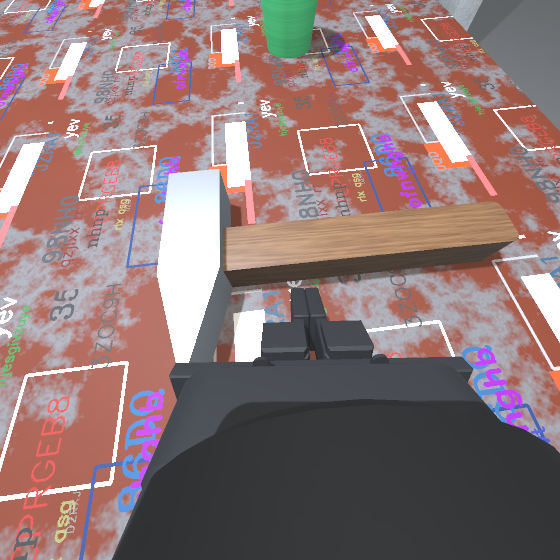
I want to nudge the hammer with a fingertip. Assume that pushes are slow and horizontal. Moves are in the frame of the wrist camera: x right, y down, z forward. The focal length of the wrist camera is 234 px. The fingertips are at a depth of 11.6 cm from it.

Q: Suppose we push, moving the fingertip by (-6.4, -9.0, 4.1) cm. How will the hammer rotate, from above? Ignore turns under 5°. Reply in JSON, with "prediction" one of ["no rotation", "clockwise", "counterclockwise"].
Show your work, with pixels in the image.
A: The push goes from (304, 303) to (202, 164).
In the image, it goes mostly up.
The center of mass is at (213, 251). Projected to the push's height, it's at (208, 242).
The push's line passes right of the center of mass.
Pushing up, right of the center of mass, turns it counterclockwise.
Answer: {"prediction": "counterclockwise"}

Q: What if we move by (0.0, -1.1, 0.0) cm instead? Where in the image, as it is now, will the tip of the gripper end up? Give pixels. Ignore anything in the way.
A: (304, 282)

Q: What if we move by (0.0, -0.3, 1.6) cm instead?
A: (301, 295)

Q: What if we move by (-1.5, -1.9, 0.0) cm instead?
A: (274, 264)

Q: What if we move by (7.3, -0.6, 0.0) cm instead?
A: (450, 292)
